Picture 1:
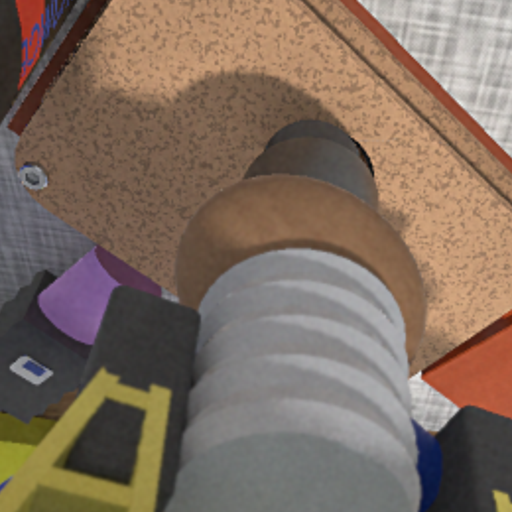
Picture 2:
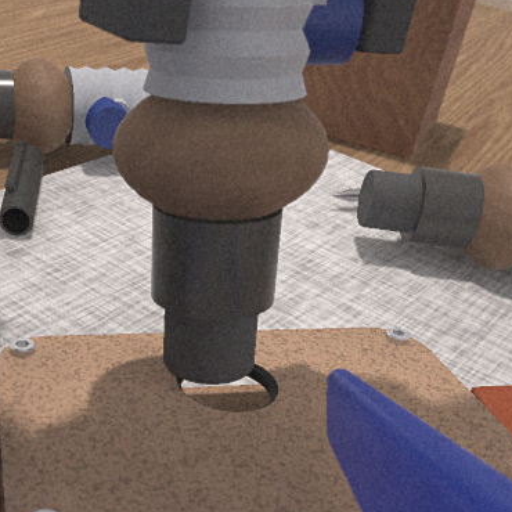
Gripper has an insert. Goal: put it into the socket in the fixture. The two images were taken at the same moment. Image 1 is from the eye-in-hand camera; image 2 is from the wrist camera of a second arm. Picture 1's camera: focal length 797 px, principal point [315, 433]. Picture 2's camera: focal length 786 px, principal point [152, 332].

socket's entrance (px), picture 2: [227, 381]
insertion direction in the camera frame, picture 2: [-0.09, 0.86, 0.49]
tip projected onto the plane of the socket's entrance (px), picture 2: [206, 376]

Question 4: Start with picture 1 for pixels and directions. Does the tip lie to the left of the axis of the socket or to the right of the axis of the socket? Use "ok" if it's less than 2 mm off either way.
ok

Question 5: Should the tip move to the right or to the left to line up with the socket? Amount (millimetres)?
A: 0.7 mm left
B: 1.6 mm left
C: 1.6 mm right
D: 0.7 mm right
C
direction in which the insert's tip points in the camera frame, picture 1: [0.03, -0.68, 0.73]

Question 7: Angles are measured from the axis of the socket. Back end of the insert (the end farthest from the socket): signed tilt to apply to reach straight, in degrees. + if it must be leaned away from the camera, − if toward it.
6°

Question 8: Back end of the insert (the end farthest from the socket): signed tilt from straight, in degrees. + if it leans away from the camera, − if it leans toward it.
-6°
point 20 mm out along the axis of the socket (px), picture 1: [313, 244]
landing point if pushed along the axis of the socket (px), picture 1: [312, 158]
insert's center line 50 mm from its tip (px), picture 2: [223, 98]
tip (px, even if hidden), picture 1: [311, 167]

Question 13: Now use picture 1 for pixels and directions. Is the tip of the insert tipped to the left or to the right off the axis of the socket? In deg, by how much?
left, 1°

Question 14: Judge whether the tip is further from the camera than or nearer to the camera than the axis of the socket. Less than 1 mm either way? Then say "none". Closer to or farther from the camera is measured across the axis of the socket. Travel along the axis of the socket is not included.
nearer

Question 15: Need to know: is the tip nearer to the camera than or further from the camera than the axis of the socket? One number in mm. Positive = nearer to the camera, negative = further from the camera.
3.9
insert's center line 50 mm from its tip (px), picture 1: [300, 336]
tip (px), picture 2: [208, 363]
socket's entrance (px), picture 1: [319, 179]
